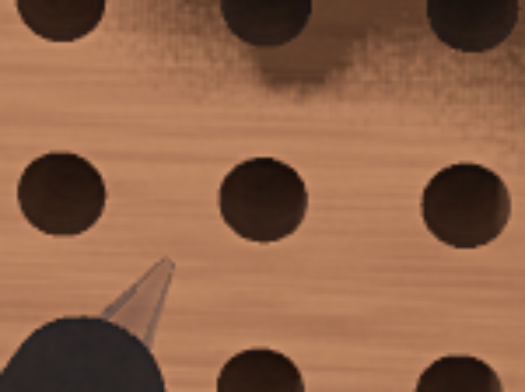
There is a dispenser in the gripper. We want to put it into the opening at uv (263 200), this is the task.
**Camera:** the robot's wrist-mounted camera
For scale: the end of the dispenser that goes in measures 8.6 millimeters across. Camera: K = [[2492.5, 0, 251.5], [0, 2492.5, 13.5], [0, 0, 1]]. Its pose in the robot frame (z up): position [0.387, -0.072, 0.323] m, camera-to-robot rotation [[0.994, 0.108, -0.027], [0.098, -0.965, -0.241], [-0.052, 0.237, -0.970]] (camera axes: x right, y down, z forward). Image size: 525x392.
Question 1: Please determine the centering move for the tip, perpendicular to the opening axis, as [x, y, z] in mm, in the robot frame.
[8.3, -5.3, 0.0]
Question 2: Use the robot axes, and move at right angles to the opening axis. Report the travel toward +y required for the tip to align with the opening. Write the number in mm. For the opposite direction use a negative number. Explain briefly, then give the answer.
Move to the right ≈ 8.8 mm, along [1.00, -0.09, 0.00]
Move away from the viewer ≈ 4.5 mm, along [-0.09, -1.00, 0.00]
y: 8.8 × -0.09 + 4.5 × -1.0 = -5.3 mm
Final answer: -5.3
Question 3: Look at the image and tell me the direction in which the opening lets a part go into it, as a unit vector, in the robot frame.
[0.00, 0.00, -1.00]
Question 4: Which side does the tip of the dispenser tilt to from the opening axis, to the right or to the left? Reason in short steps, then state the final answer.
Tip at (166, 265)
30 mm back along its center line: (95, 378)
If it were straight, that would be at (137, 379)
The difference has a component of 41.6 px to the left
At about 11.32 px/mm, that's 41.6 / 11.32 = 3.7 mm
Its back end leans asin(3.7 / 30) = 7° that way, so its tip points to the right
Final answer: Right
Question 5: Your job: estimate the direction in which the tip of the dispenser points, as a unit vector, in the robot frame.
[0.12, 0.01, -0.99]
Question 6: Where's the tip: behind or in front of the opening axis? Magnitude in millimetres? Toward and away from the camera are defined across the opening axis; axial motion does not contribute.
4.5 mm in front
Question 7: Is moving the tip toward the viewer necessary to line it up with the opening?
No
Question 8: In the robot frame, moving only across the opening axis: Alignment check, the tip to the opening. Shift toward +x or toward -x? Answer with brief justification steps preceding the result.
Move to the right ≈ 8.8 mm, along [1.00, -0.09, 0.00]
Move away from the viewer ≈ 4.5 mm, along [-0.09, -1.00, 0.00]
x: 8.8 × 1.0 + 4.5 × -0.09 = 8.4 mm
Final answer: +x
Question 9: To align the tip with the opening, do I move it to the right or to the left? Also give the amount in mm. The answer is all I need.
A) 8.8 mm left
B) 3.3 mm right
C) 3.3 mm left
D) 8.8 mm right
D
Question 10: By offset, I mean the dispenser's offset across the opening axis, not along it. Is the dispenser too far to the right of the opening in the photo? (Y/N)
N
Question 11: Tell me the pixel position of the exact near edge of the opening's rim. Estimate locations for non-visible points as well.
(271, 158)
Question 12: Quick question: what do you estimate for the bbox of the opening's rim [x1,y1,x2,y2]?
[218, 157, 307, 242]
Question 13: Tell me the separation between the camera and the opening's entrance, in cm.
29.0 cm
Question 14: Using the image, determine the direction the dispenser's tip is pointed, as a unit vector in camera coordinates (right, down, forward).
[0.18, -0.23, 0.96]
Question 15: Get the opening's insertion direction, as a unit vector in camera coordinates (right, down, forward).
[0.05, -0.24, 0.97]
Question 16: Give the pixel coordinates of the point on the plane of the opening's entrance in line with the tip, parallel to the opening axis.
(196, 149)
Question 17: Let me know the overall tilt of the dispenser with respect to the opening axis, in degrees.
7
